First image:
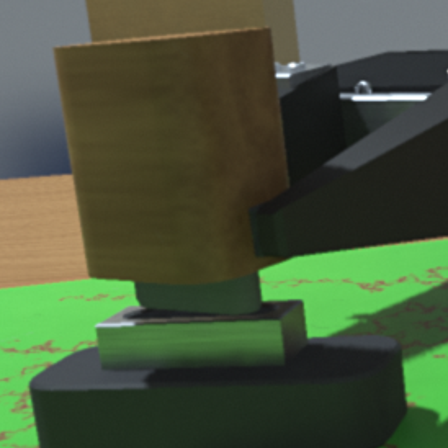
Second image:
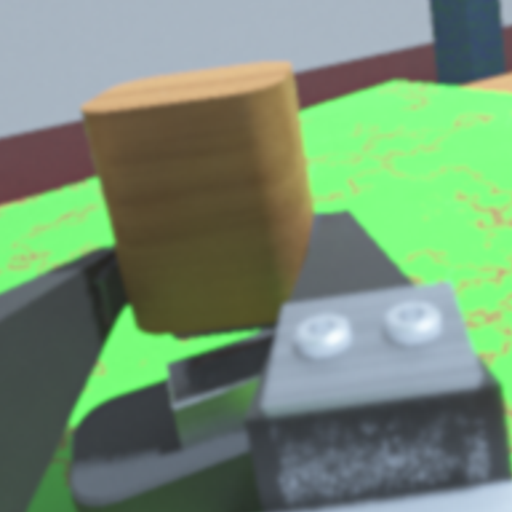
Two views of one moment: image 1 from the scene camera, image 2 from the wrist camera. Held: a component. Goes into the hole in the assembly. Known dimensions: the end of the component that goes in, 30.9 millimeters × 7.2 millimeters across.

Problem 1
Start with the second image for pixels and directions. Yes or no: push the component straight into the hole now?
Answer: No. Roll the component 21° counterclockwise, as seen from its back end. Move the component 4.0 mm right and 7.3 mm to the near side. Then slide it straight in.
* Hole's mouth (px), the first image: [200, 311]
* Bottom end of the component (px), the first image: [198, 306]
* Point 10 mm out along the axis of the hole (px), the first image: [193, 263]
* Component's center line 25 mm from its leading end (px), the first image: [181, 180]
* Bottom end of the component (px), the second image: [240, 324]
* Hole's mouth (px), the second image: [265, 350]
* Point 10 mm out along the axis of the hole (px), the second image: [257, 306]
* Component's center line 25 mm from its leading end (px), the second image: [218, 214]
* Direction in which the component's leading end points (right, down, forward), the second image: [0.13, 0.96, 0.25]
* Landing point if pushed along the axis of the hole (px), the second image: [242, 336]
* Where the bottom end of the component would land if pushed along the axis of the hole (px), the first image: [200, 320]
